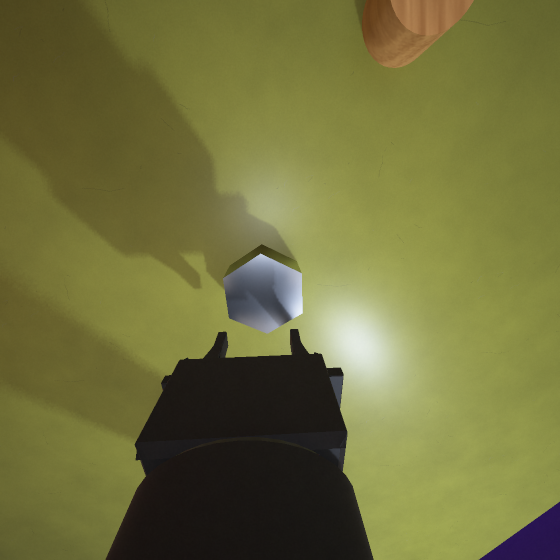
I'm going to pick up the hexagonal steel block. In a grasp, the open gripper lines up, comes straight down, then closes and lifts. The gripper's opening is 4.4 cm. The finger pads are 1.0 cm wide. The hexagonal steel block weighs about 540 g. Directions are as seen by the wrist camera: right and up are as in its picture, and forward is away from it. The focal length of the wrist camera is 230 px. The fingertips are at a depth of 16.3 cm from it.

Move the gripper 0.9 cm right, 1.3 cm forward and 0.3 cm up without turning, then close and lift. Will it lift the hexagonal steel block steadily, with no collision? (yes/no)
no
